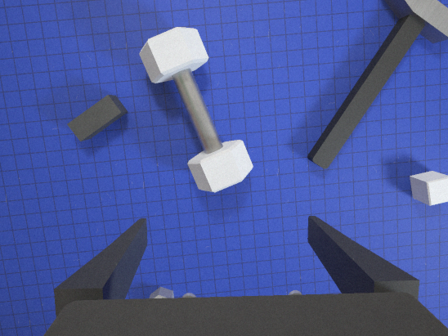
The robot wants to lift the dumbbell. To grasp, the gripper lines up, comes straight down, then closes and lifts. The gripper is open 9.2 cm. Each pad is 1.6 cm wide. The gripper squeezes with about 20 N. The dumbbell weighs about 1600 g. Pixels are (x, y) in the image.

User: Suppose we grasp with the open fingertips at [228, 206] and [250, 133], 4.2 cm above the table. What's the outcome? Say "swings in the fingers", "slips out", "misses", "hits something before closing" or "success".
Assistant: slips out
